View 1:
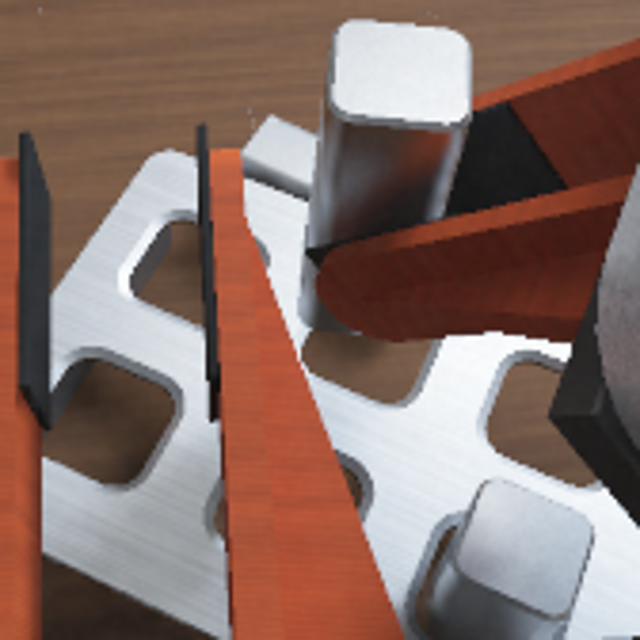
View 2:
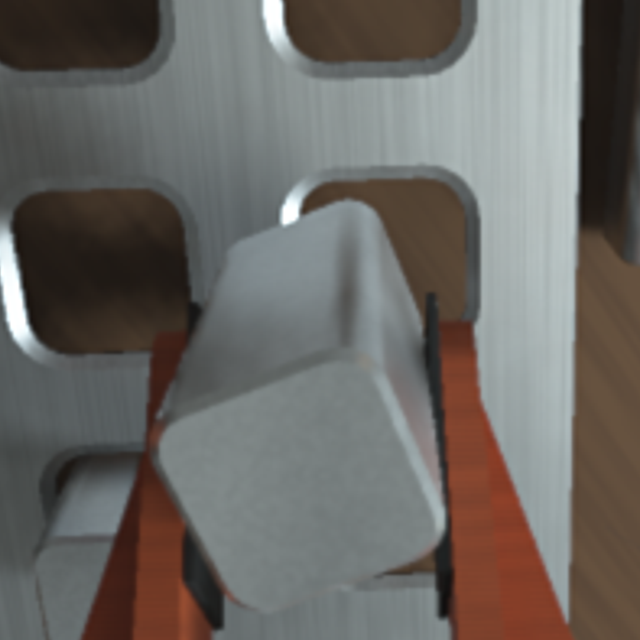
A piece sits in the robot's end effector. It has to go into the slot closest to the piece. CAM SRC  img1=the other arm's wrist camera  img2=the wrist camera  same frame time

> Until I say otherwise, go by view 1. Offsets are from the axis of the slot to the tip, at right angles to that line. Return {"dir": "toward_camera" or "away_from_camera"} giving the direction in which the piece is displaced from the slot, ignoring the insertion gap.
{"dir": "toward_camera"}

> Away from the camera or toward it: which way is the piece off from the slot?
toward

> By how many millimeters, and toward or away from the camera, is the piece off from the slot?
7.1 mm toward the camera.

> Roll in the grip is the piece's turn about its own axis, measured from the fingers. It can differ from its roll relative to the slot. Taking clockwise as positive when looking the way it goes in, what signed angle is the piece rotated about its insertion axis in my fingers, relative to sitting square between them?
-20°

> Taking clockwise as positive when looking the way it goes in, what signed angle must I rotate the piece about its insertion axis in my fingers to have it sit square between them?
20°

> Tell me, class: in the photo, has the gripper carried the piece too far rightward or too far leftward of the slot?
It has carried it too far leftward.

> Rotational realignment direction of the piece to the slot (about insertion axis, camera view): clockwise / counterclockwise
clockwise

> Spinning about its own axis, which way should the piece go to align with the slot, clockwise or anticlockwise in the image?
It should go clockwise.
